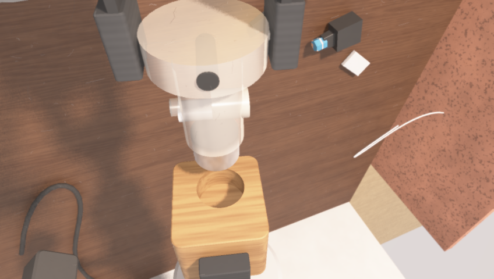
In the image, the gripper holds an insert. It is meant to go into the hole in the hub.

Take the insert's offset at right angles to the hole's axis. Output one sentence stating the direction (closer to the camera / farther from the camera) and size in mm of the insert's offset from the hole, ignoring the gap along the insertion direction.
The insert is 7 mm farther from the camera.
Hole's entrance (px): (220, 187)
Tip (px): (216, 154)
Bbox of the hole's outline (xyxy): [196, 168, 244, 208]
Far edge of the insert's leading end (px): (215, 138)
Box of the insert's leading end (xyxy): [195, 138, 238, 171]
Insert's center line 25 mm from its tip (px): (212, 115)
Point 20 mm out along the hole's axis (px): (217, 161)
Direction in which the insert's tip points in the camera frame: [0.00, 0.68, 0.74]
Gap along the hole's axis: 17 mm
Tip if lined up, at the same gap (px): (218, 165)
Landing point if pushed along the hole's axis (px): (219, 176)
